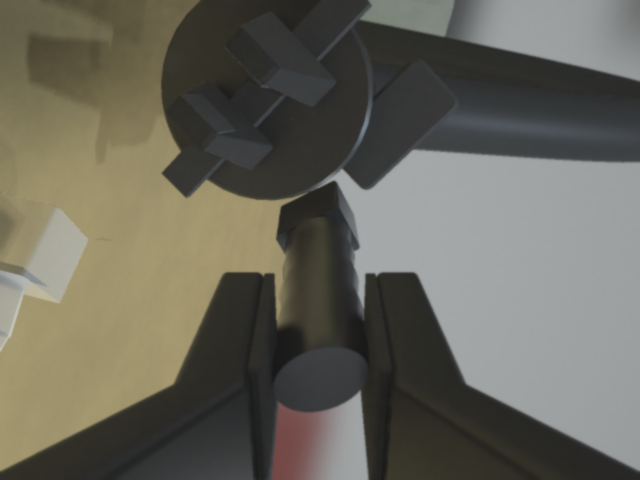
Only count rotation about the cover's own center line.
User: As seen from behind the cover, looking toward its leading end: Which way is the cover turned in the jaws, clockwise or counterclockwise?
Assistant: Counterclockwise

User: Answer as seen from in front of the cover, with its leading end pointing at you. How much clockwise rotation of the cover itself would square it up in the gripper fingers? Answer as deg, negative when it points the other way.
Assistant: -27

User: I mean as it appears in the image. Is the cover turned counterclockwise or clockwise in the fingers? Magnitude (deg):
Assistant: Counterclockwise, 27°

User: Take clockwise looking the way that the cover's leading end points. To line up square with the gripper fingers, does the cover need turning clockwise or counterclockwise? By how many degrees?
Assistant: Clockwise, 27°

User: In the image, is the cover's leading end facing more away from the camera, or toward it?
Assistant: Away
